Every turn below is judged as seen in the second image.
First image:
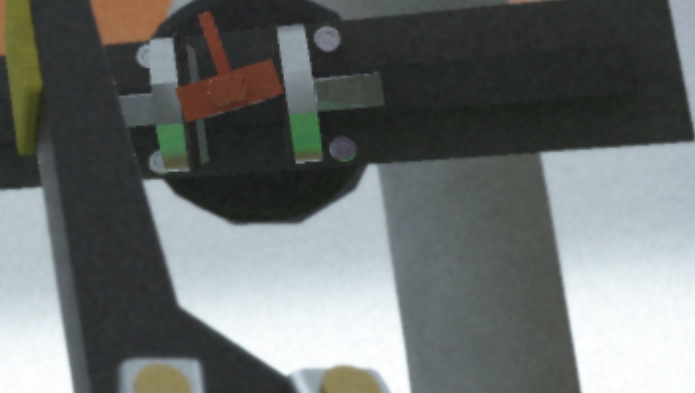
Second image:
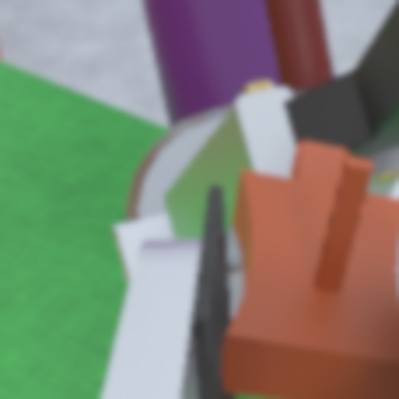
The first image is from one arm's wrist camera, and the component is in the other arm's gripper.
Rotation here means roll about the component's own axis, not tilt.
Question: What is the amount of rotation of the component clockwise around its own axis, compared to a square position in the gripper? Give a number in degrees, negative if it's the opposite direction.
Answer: 12.0
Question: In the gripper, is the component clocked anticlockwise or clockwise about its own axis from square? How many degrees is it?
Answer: clockwise, 12.0°
